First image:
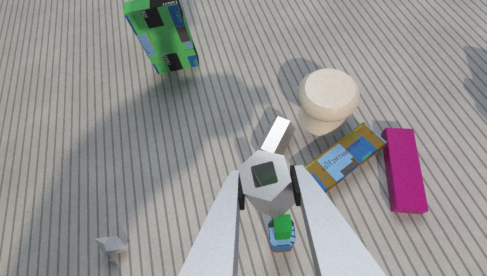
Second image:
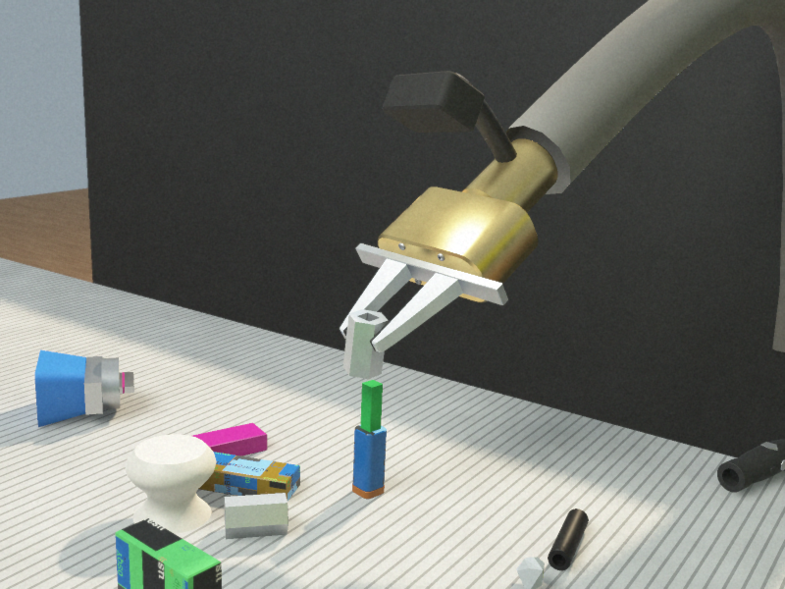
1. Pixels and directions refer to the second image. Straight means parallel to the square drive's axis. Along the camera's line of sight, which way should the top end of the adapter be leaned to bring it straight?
Away from the camera

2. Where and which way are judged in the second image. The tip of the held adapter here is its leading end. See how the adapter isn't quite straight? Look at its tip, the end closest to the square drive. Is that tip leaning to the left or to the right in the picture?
Left

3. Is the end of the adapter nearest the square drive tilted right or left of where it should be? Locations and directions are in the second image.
left

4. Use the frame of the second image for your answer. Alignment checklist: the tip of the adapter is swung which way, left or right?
left

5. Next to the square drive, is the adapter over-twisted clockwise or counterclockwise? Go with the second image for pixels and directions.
counterclockwise

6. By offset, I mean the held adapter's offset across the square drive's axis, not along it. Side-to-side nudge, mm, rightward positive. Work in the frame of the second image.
6.5 mm

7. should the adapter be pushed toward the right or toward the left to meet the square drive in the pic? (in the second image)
toward the right

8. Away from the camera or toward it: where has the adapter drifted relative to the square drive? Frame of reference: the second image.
Toward it
